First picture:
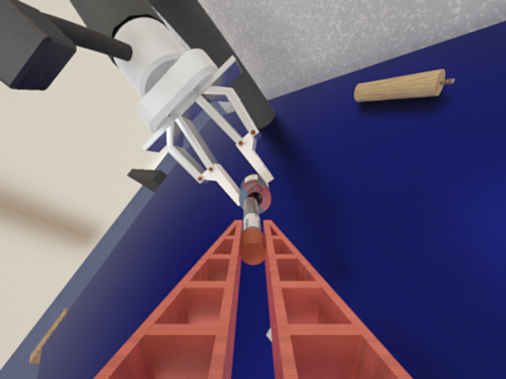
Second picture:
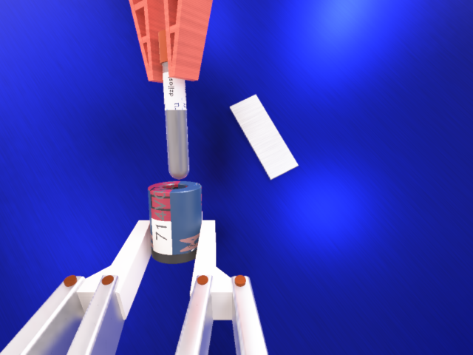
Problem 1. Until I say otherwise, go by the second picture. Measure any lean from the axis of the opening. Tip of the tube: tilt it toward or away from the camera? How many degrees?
Away, 2°
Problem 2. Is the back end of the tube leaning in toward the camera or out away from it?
away
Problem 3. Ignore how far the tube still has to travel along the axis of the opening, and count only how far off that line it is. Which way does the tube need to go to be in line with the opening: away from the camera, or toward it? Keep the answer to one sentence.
It needs to go away from the camera.
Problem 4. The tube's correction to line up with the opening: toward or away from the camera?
Away
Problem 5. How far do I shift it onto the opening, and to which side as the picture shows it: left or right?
2.4 mm to the left
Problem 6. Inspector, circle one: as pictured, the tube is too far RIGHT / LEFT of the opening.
Right
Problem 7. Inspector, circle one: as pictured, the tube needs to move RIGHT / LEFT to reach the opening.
Left
